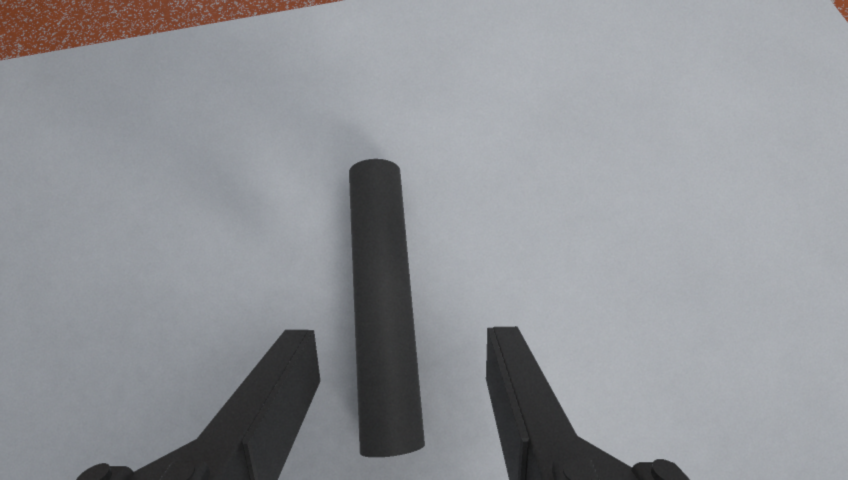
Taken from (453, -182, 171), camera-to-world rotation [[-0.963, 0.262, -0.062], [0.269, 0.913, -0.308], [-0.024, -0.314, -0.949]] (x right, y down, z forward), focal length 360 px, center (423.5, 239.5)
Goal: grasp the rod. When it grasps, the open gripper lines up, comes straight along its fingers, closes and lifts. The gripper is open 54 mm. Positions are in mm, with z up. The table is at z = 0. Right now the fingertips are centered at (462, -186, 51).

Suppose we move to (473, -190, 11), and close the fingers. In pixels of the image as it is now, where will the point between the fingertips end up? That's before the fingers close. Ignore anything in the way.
(382, 352)

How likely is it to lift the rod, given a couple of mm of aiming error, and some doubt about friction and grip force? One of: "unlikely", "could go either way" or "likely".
likely

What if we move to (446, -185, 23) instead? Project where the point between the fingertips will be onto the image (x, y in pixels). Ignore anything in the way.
(448, 346)

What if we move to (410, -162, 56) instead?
(590, 384)

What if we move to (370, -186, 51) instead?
(666, 277)
